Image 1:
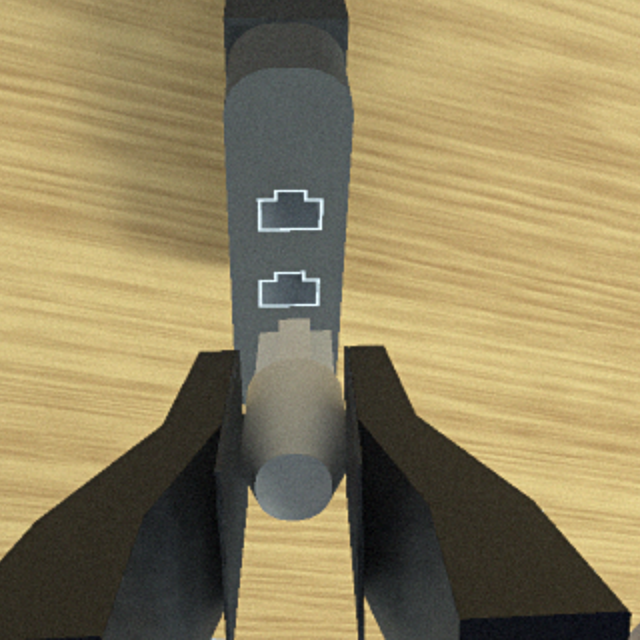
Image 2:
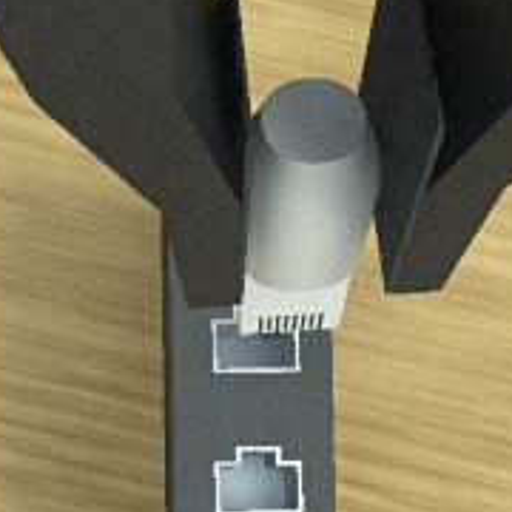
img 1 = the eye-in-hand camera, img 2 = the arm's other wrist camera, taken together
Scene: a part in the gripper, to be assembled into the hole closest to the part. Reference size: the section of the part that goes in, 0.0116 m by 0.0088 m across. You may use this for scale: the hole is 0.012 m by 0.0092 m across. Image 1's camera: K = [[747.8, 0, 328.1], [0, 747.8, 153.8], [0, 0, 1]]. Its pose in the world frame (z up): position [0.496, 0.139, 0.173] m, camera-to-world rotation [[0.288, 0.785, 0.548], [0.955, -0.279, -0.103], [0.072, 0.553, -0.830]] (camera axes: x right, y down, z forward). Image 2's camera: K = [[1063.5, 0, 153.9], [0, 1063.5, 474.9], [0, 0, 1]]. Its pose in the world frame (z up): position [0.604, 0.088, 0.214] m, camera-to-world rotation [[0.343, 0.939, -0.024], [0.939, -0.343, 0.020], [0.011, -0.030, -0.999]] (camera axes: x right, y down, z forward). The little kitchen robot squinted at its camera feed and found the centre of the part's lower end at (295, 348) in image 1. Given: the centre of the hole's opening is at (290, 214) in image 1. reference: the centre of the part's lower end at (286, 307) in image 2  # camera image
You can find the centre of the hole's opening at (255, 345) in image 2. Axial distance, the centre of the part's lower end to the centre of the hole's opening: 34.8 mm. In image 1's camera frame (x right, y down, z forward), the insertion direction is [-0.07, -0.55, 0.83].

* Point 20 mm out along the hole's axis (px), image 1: (293, 283)
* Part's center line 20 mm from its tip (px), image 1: (294, 420)
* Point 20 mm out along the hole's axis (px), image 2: (271, 323)
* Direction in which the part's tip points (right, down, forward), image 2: [0.04, 0.36, 0.93]
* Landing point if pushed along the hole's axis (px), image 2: (255, 350)
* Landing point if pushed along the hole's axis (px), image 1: (289, 217)
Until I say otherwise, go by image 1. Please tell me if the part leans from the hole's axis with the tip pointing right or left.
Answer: Right
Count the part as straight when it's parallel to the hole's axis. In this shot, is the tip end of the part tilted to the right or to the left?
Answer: It's tilted to the right.
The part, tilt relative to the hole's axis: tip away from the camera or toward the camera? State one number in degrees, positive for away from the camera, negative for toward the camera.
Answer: 19
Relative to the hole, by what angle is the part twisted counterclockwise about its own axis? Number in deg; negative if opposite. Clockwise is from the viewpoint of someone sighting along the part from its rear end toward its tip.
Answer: 2
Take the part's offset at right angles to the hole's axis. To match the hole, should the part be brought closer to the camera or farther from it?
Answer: Closer
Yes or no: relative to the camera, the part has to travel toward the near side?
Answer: Yes
